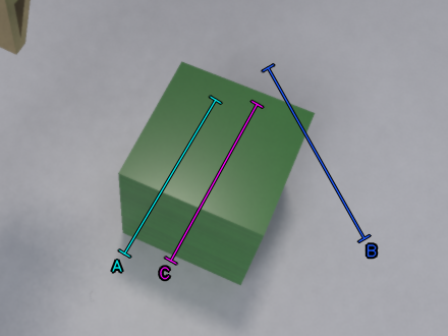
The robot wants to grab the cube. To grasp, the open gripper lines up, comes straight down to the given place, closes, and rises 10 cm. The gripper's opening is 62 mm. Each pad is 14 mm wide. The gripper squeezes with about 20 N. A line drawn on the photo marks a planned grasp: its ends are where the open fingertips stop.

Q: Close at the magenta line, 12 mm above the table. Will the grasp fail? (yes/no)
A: no
